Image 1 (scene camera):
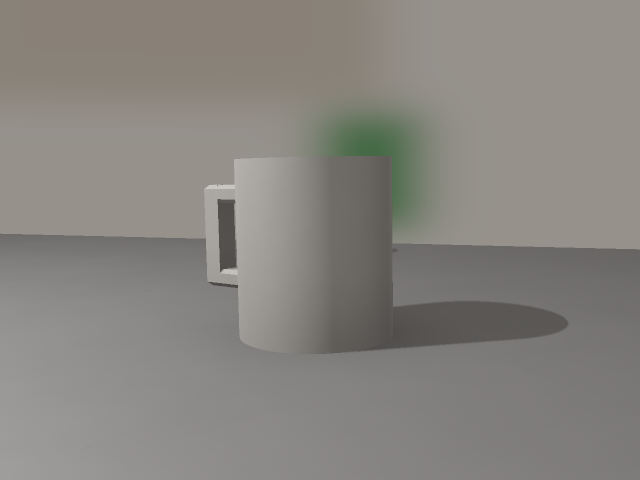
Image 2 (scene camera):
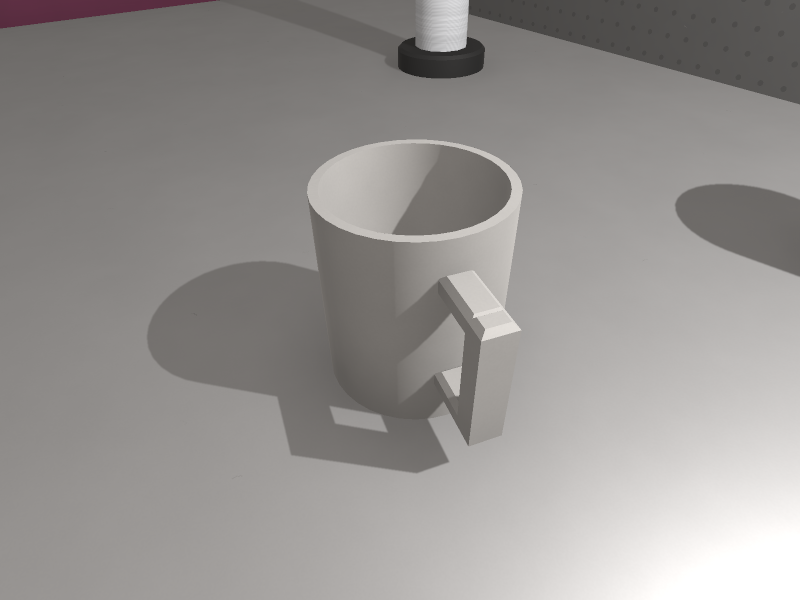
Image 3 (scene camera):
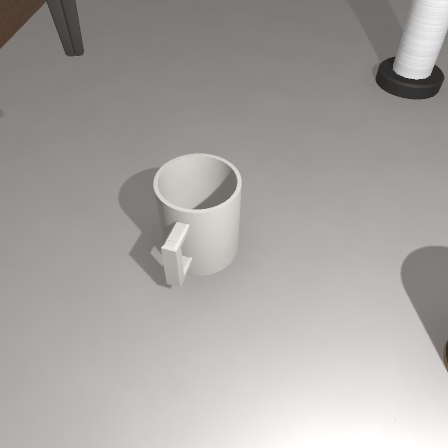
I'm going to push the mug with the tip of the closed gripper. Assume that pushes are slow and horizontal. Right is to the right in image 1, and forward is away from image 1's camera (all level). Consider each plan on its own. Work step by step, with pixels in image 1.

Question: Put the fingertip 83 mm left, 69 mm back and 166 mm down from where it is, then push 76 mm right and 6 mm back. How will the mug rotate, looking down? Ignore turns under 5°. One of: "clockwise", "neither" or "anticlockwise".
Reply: Center of mass: (303, 258)
Path: (153, 282) to (318, 281)
Looking along the push, its line passes 10 mm right of the center of mass.
Pushing on the right turns it counterclockwise.
Answer: anticlockwise

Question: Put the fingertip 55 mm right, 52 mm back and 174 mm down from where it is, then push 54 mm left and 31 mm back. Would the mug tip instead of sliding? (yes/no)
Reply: Center of mass: (303, 258)
Path: (445, 288) to (336, 303)
The push is 17 mm up, and the edge of the base is 31 mm past the center of mass.
Tipping takes table friction over about 1.8, and most tables have less.
Answer: no

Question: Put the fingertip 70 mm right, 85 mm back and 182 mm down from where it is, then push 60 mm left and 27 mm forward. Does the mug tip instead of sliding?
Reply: Center of mass: (303, 258)
Path: (492, 319) to (353, 308)
The push is 9 mm up, and the edge of the base is 30 mm past the center of mass.
Tipping takes table friction over about 3.3, and most tables have less.
Answer: No

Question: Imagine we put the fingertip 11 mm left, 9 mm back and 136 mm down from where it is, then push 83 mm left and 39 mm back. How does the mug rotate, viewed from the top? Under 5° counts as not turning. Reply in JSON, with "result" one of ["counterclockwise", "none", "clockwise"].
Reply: Center of mass: (303, 258)
Path: (310, 208) to (139, 216)
Looking along the push, its line passes 50 mm right of the center of mass.
Pushing on the right turns it counterclockwise.
Answer: {"result": "counterclockwise"}

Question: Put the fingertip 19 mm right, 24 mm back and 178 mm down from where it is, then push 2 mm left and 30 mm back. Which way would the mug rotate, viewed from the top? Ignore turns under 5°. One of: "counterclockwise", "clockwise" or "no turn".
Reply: Center of mass: (303, 258)
Path: (366, 287) to (365, 298)
Looking along the push, its line passes 28 mm left of the center of mass.
Pushing on the left turns it clockwise.
Answer: clockwise
